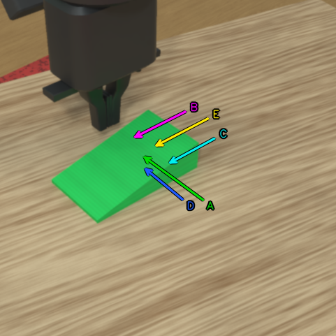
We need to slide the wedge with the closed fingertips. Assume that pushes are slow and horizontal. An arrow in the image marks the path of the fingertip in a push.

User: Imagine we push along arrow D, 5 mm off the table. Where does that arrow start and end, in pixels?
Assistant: From (182, 199) to (145, 169)

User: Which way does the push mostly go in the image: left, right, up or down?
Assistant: left

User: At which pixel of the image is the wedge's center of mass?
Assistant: (137, 160)

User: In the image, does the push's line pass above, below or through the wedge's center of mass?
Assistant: Through it

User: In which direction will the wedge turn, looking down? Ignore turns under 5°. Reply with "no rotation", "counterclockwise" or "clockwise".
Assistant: no rotation
